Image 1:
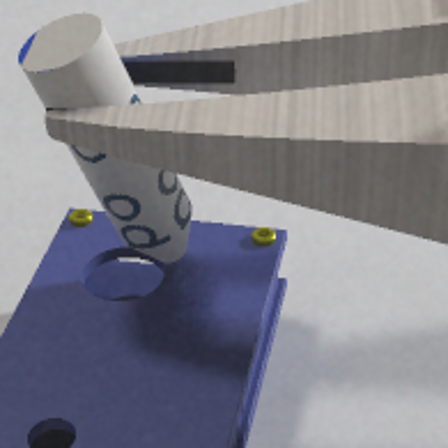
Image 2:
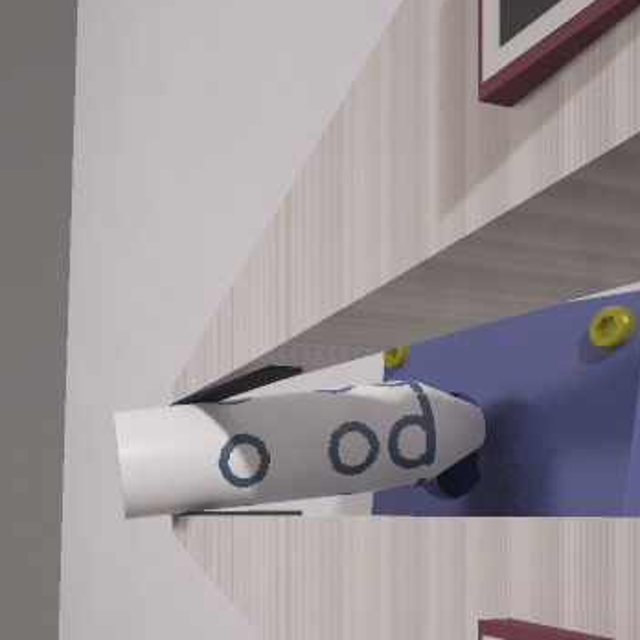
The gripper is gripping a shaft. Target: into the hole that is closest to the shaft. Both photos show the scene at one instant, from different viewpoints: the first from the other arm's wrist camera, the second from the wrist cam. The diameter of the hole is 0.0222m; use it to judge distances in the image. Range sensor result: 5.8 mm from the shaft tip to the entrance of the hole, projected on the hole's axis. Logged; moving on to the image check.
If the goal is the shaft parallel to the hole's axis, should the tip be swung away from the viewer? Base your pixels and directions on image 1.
no

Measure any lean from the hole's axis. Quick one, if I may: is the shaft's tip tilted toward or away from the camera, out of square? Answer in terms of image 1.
Away

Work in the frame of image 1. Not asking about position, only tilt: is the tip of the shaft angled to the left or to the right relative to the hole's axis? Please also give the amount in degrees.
17.5° right

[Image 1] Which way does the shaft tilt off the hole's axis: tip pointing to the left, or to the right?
right
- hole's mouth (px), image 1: (123, 273)
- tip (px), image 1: (172, 251)
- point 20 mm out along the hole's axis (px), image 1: (114, 212)
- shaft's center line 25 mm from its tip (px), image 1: (135, 182)
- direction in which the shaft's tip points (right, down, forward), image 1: [0.33, 0.63, 0.70]
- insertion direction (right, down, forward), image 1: [0.05, 0.73, 0.68]
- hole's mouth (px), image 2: (448, 446)
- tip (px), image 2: (474, 426)
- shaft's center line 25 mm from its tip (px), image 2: (342, 441)
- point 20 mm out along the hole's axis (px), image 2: (365, 443)
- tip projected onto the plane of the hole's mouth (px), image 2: (499, 427)
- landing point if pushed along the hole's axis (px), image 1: (173, 268)

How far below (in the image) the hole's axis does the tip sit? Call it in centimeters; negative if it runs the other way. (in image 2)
-0.4

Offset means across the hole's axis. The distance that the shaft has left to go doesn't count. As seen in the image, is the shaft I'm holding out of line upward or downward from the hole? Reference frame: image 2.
upward

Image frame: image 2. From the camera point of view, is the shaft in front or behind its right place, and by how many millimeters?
In front, 13 mm

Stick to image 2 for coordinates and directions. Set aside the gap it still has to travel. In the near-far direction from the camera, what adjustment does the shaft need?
Move it farther from the camera.
